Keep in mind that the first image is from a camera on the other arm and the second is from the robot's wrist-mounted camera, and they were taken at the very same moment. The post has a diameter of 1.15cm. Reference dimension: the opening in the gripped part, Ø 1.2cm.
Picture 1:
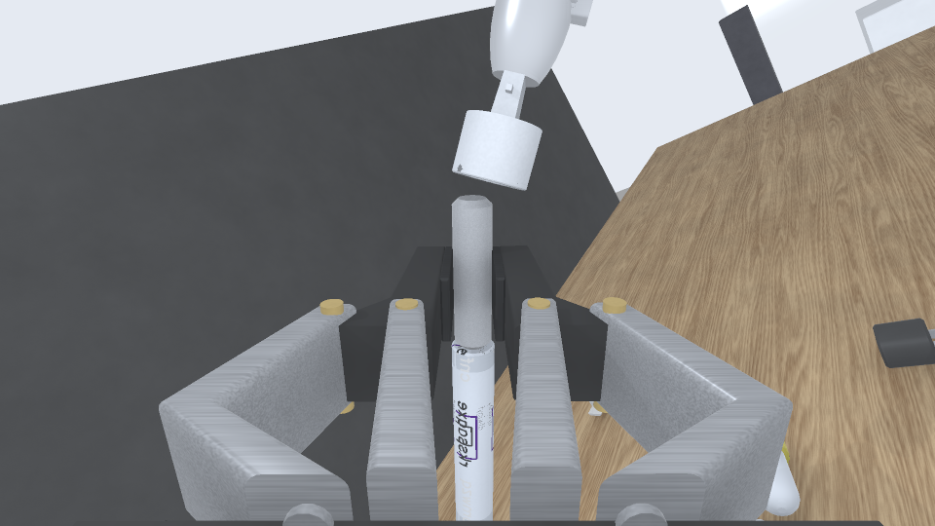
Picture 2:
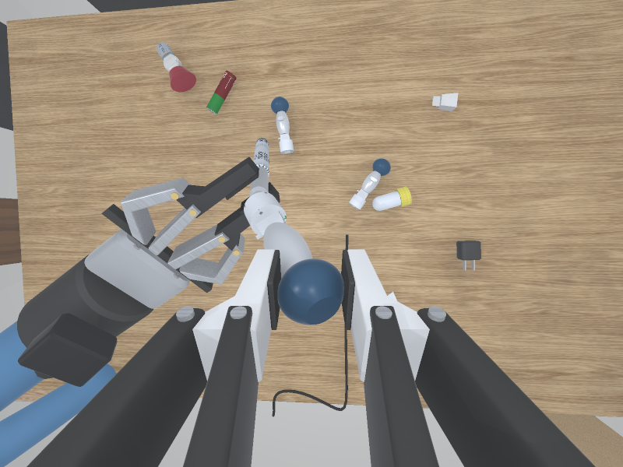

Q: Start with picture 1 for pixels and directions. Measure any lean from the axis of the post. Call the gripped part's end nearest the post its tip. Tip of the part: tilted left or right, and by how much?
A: Left by 15°
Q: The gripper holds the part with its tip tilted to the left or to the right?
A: The tip is tilted to the left.
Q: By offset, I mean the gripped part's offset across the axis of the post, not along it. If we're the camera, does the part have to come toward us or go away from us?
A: away from us
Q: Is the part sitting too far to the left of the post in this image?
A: No
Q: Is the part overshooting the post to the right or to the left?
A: right
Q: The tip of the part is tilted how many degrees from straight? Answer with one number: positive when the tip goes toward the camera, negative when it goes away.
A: +11°
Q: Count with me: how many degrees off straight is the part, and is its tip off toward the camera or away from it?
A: 11 degrees, toward the camera.
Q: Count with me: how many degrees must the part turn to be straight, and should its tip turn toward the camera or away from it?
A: 11 degrees, away from the camera.
